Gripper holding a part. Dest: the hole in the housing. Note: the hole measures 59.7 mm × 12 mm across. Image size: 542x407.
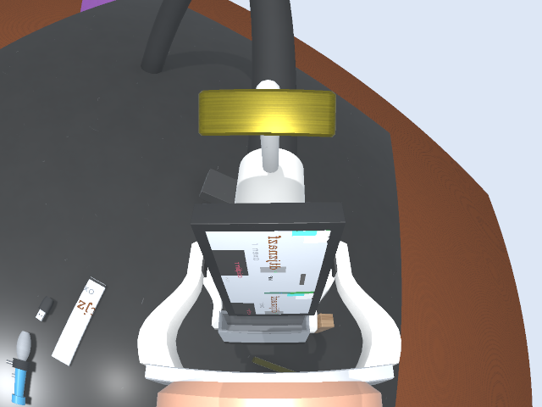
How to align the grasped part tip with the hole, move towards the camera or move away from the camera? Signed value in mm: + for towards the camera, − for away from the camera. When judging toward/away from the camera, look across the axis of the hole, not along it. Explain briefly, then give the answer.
Tip at (271, 309), hole at (263, 322)
Gap along the axis ≈ 12.6 mm
Pushed straight in, it lands at (271, 315)
Its miss has a component of 6.8 px away from the camera
Scale that way ≈ 1.32 px/mm
Offset = 6.8 / 1.32 = 5.2 mm
=> 5.2
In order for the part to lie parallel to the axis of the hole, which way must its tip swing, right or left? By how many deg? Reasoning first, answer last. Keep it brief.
Tip at (271, 309)
50 mm back along its center line: (270, 278)
If it were straight, that would be at (272, 278)
The difference has a component of 2.0 px left
At about 1.9 px/mm, that's 2.0 / 1.9 = 1.1 mm
Its rear end leans asin(1.1 / 50) = 1° that way, so its tip points right
=> Left, 1°
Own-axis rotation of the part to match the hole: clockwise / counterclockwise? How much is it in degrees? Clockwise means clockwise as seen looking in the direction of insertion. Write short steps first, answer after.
Across its tip, its midline runs from (229, 309) to (314, 308)
Matched to the hole, that would run from (229, 309) to (314, 308)
So it's rolled about 0°
=> 0°
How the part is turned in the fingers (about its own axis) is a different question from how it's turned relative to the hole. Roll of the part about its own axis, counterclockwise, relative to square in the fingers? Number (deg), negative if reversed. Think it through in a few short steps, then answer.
Across its tip, its midline runs from (229, 309) to (314, 308)
Square in the fingers, that would run from (229, 309) to (314, 308)
So it's rolled about 0°
=> 0
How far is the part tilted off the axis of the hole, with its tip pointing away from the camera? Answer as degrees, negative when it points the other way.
0
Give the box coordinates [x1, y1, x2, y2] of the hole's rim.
[221, 313, 306, 329]
